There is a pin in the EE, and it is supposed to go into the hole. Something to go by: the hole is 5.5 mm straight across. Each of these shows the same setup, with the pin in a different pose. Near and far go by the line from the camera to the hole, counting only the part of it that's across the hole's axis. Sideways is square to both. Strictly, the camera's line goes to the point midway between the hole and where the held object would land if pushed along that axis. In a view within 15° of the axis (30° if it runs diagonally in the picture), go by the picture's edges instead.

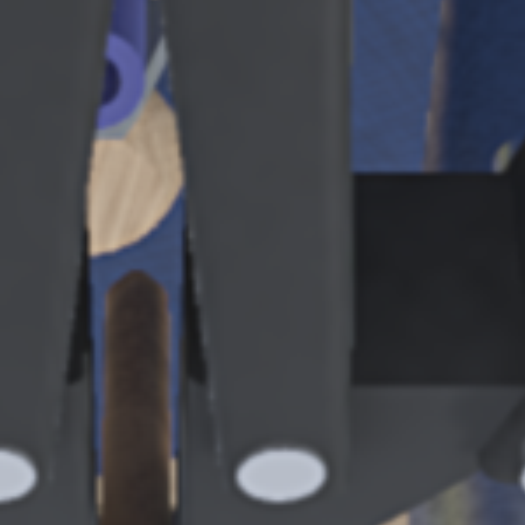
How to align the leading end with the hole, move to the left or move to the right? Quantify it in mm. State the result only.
Left, 4.1 mm
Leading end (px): (136, 279)
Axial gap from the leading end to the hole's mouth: 27.5 mm

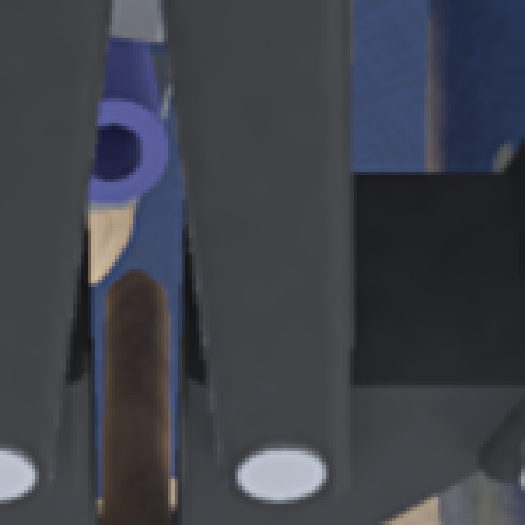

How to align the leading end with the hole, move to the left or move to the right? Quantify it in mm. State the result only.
Left, 0.3 mm
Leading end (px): (136, 279)
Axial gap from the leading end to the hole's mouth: 12.1 mm

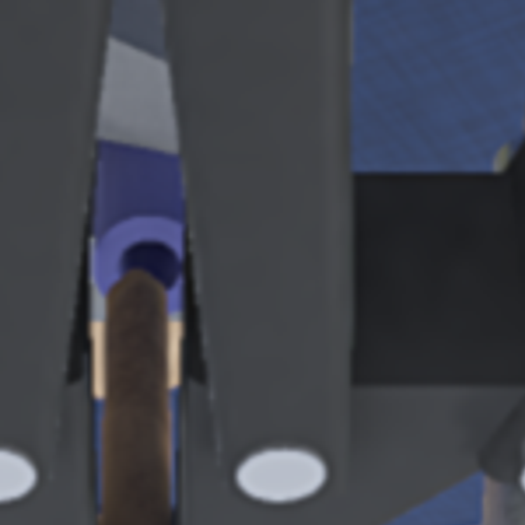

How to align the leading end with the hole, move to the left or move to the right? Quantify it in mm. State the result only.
Right, 1.1 mm
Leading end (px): (136, 279)
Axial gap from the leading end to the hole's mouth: 3.0 mm

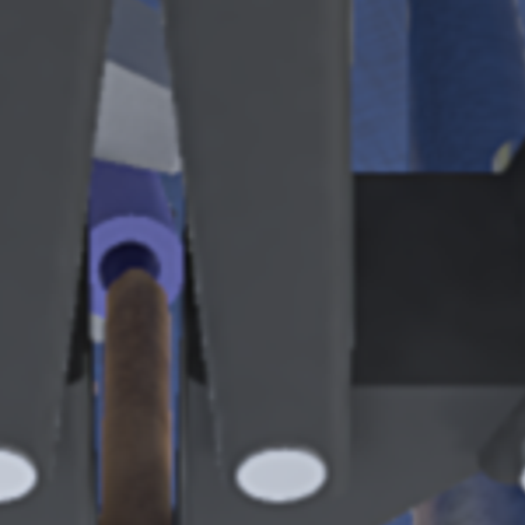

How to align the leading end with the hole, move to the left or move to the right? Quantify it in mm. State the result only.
Left, 0.4 mm
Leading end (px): (136, 279)
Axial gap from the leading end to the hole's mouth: 4.6 mm

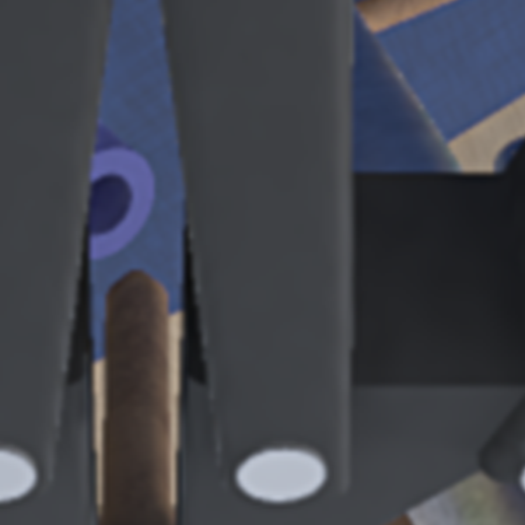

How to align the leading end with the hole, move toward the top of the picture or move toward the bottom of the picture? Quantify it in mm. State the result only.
Up, 2.6 mm
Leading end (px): (136, 279)
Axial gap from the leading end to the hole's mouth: 5.0 mm

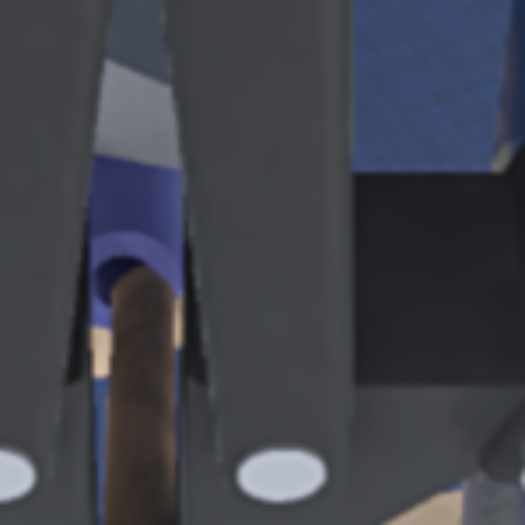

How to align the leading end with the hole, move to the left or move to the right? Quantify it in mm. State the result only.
Left, 1.7 mm
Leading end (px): (144, 276)
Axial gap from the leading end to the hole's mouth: 0.2 mm

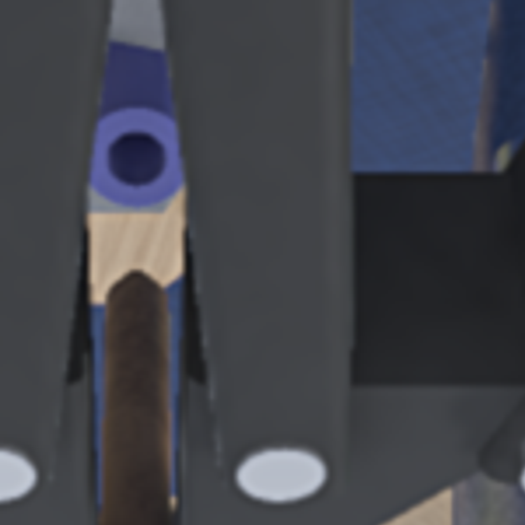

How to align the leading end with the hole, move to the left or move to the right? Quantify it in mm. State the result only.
0.0 mm
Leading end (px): (136, 279)
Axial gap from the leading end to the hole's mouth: 18.4 mm

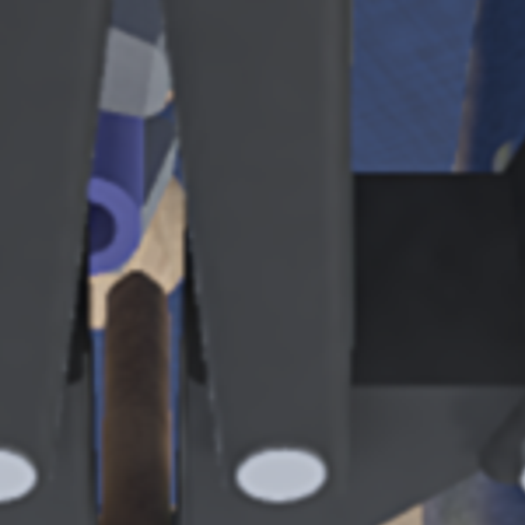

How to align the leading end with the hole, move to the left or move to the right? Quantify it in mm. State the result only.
Left, 4.4 mm
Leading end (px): (136, 279)
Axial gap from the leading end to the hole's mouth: 7.3 mm
